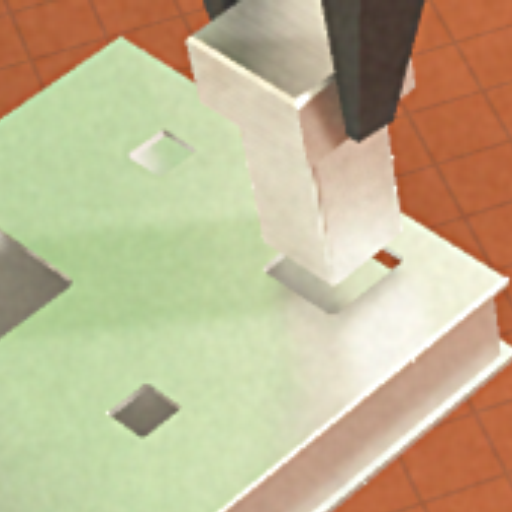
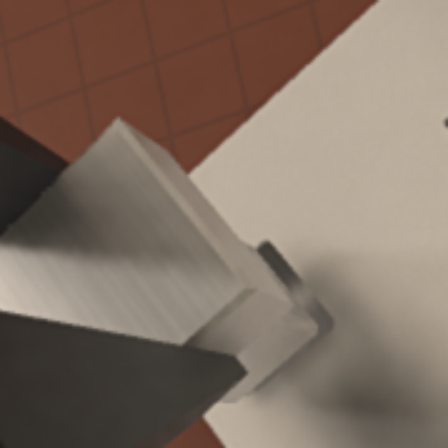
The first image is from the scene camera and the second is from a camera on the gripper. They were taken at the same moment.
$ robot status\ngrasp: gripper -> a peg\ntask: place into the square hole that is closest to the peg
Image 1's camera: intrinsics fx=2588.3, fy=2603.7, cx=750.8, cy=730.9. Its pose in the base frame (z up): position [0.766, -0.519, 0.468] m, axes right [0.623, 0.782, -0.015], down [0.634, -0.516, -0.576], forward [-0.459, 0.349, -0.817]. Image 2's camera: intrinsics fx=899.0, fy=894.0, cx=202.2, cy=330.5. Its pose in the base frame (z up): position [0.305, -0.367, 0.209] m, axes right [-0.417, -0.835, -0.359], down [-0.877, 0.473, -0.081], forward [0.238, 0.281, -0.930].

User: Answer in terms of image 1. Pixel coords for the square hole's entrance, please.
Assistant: [333, 263]
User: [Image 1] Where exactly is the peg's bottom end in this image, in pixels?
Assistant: [333, 237]
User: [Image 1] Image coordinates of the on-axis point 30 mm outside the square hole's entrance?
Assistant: [314, 169]
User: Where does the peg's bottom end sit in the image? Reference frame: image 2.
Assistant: [242, 324]
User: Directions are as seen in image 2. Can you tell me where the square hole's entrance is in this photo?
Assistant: [257, 317]
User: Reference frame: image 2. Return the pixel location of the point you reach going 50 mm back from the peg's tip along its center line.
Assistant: [135, 291]
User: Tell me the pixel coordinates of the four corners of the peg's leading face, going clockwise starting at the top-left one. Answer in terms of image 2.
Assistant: [174, 319], [249, 250], [314, 329], [234, 398]
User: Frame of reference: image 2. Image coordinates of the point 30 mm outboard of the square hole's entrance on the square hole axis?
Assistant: [207, 301]
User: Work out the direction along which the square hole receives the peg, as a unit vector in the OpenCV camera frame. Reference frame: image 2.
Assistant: [0.36, 0.08, 0.93]
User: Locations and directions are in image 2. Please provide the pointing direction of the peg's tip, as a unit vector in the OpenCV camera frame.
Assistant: [0.37, 0.10, 0.92]
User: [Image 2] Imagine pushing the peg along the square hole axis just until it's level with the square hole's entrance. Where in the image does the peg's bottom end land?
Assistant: [251, 326]
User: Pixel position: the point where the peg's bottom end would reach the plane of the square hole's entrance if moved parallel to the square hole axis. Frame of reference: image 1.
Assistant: [337, 257]
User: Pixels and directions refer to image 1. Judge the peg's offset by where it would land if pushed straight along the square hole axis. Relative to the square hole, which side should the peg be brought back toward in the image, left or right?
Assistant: Left
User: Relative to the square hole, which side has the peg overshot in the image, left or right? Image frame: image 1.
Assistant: Right
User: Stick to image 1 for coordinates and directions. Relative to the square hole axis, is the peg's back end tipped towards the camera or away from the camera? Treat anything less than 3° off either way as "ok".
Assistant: ok
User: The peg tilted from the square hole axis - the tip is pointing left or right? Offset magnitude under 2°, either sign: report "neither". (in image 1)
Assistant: neither
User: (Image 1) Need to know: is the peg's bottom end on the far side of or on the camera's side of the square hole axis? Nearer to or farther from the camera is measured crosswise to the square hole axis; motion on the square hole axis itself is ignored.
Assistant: far side
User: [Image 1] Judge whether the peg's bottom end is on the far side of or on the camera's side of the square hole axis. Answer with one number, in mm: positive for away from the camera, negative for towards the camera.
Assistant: +2.0
